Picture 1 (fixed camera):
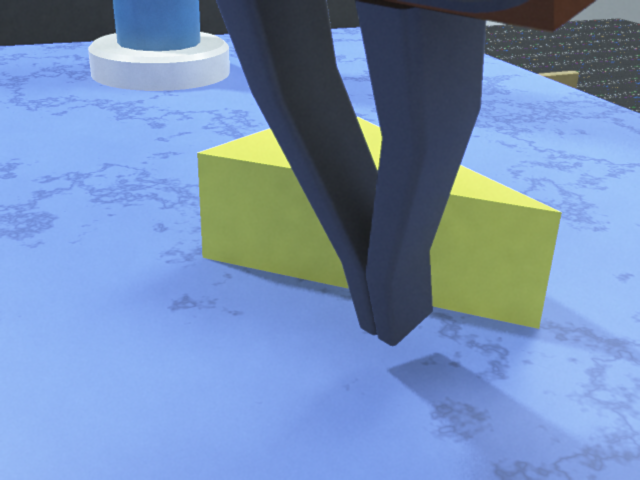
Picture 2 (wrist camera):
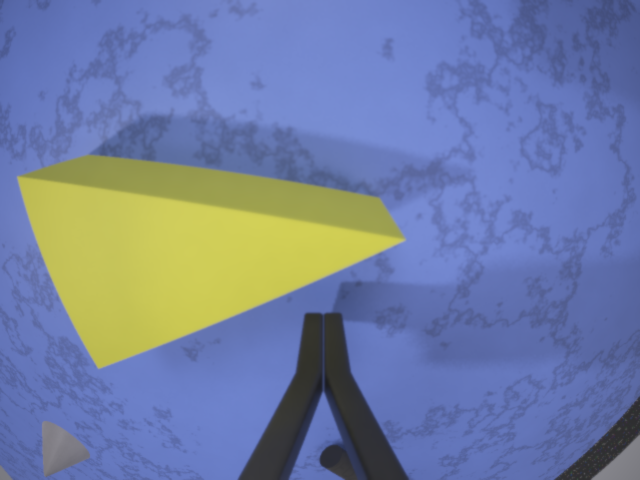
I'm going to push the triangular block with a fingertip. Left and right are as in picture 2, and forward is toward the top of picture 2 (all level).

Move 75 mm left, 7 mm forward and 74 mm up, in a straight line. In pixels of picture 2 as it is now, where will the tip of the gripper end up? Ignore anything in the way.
[25, 448]

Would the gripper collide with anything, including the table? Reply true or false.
false
